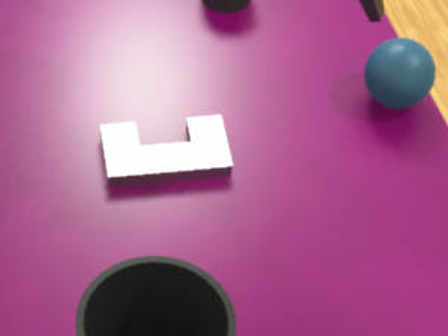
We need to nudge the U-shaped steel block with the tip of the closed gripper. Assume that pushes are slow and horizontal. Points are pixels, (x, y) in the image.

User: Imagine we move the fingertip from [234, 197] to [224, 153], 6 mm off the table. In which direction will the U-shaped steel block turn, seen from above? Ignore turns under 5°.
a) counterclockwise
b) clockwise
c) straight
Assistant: a
